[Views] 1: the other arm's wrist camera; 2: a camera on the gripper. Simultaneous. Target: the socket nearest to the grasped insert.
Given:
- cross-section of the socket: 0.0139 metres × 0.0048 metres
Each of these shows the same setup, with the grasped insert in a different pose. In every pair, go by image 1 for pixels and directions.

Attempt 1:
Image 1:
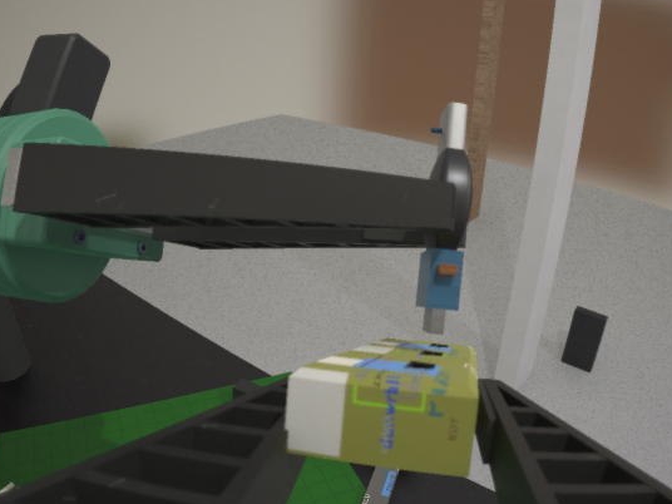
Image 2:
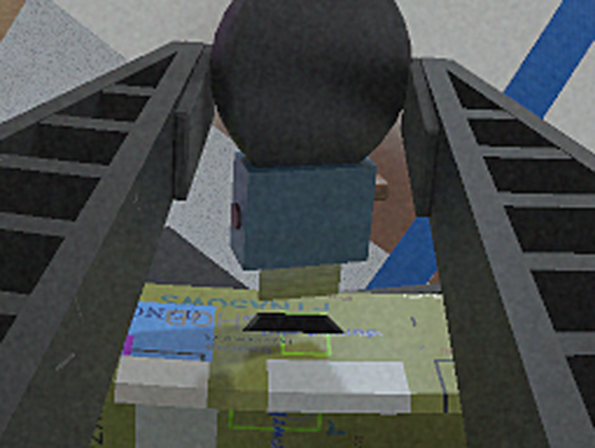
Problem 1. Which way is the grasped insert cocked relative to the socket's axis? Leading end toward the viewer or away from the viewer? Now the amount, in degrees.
0°

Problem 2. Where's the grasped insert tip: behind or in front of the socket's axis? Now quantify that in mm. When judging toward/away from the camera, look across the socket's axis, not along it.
Behind, 0.2 mm
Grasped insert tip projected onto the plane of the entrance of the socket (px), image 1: (431, 353)
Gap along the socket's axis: 5.6 mm

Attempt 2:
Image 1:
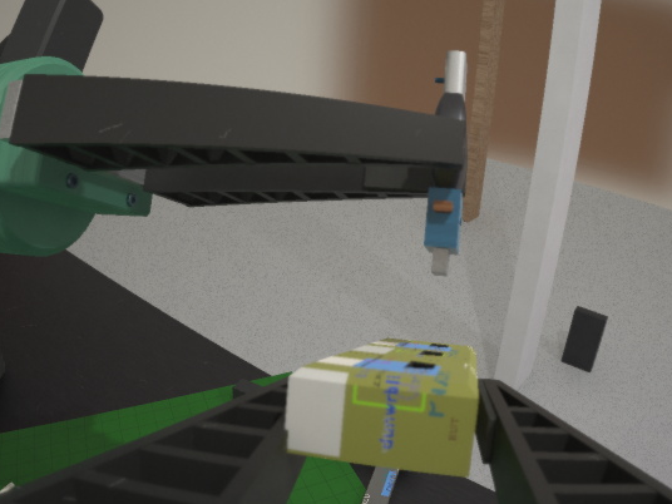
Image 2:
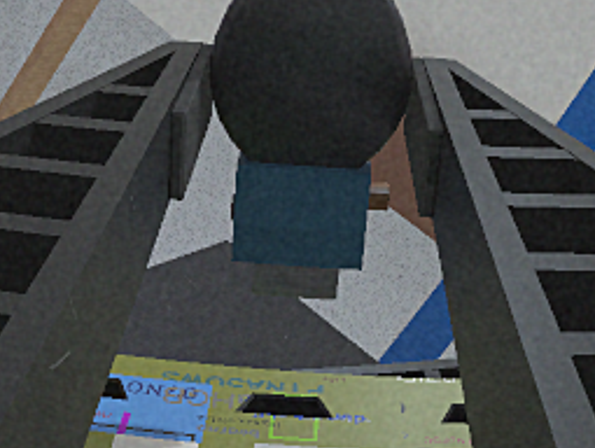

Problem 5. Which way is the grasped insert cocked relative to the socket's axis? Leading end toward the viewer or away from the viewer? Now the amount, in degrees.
0°

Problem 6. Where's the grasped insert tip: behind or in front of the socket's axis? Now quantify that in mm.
0.0 mm
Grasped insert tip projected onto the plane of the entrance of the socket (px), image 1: (432, 353)
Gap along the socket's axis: 21.3 mm
